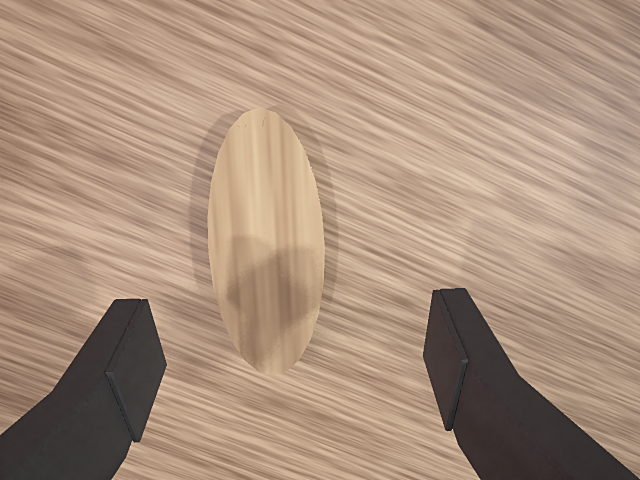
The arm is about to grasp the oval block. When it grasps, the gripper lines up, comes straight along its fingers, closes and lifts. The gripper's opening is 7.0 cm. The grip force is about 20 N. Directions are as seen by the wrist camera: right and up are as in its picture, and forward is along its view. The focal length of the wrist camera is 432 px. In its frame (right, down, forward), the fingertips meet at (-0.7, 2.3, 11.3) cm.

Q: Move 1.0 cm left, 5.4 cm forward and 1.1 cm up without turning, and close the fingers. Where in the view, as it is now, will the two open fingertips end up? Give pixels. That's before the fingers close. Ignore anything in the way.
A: (184, 273) and (366, 268)

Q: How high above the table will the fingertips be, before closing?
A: 1.0 cm

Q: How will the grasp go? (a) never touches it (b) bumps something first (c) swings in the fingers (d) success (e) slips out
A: d

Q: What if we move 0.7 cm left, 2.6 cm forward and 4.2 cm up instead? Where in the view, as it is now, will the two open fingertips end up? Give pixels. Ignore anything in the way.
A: (168, 184) and (386, 178)

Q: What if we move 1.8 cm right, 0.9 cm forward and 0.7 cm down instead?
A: (234, 351) and (481, 343)

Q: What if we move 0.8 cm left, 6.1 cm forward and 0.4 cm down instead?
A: (195, 310) and (370, 304)
